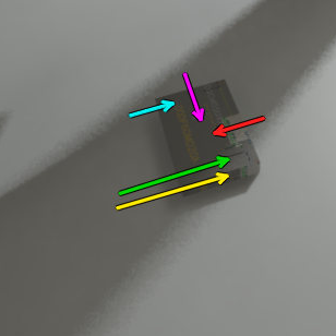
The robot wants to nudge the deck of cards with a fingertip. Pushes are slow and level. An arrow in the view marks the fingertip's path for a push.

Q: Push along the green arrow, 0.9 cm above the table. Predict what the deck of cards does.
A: It slides, and turns counterclockwise by about 40° (seen from above).
